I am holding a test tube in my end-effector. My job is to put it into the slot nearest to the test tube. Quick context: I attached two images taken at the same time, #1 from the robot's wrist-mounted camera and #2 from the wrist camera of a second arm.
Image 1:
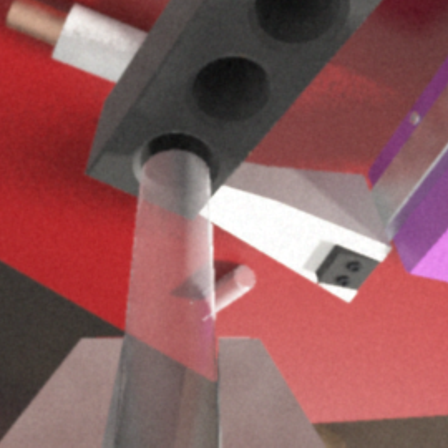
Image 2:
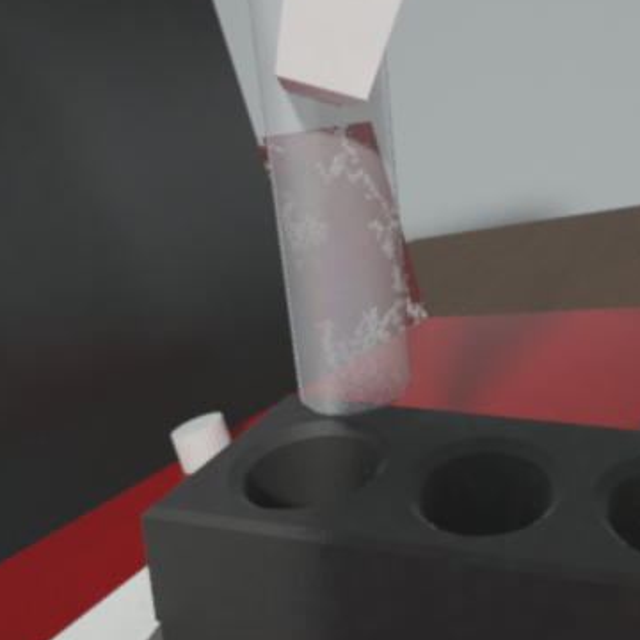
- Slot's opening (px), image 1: (176, 165)
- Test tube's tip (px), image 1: (175, 172)
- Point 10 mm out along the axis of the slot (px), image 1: (174, 192)
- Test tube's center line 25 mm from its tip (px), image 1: (172, 256)
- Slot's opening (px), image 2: (312, 459)
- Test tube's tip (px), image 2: (358, 390)
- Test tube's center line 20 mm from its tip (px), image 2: (345, 270)
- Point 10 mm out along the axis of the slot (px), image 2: (308, 401)
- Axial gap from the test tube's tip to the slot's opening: 10.9 mm
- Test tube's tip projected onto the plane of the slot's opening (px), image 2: (361, 451)
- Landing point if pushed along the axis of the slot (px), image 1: (177, 144)
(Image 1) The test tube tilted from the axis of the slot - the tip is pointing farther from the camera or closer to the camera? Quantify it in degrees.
2° closer
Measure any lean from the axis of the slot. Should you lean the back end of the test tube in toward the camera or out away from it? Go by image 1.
toward
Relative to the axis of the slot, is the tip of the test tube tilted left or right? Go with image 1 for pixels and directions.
Left
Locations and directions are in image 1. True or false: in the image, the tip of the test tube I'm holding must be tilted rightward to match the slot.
True
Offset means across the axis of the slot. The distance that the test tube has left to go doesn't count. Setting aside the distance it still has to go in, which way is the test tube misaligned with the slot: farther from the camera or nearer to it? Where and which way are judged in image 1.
Nearer
